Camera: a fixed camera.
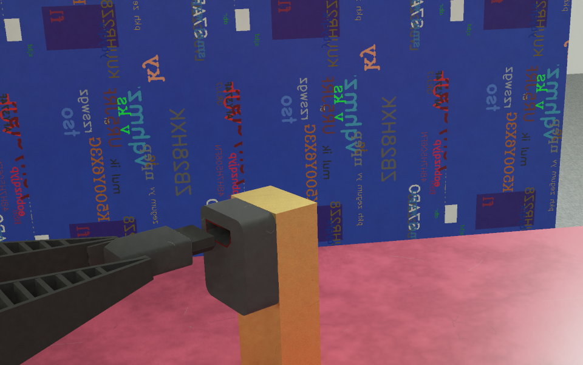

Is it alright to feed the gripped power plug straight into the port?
Yes. It's lined up and straight, so push it straight in.
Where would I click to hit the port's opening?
(218, 234)
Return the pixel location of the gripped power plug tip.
(204, 237)
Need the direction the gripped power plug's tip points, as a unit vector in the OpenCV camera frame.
[0.80, -0.20, 0.57]
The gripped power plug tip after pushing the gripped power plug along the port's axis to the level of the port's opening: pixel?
(218, 233)
